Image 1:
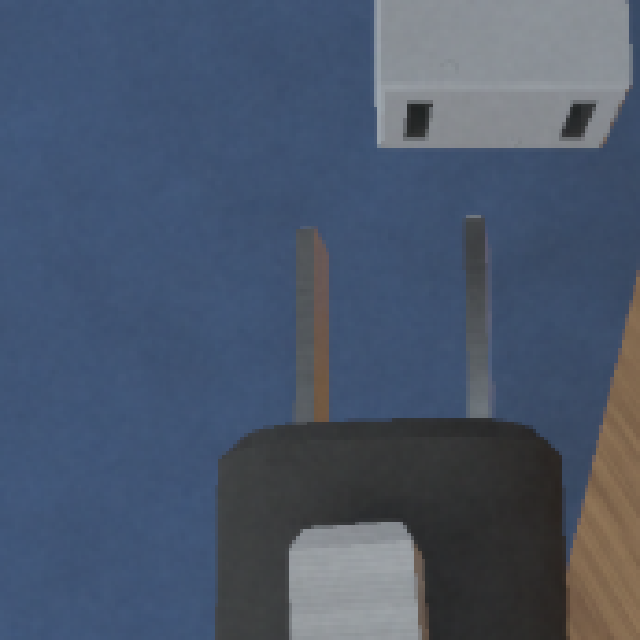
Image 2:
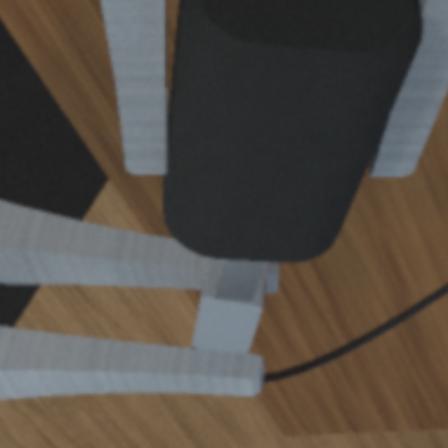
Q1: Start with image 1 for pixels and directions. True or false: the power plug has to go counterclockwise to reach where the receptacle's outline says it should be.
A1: False.
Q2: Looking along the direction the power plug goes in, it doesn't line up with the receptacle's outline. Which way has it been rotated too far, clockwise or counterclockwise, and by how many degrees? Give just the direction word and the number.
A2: counterclockwise 9
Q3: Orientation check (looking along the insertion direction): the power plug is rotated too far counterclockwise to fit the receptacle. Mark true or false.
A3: True
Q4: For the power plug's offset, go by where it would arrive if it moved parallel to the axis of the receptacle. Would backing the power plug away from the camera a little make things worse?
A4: No
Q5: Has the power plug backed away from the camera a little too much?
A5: No
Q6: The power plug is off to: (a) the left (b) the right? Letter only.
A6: a
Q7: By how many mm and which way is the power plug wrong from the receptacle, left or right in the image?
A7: 8.2 mm left
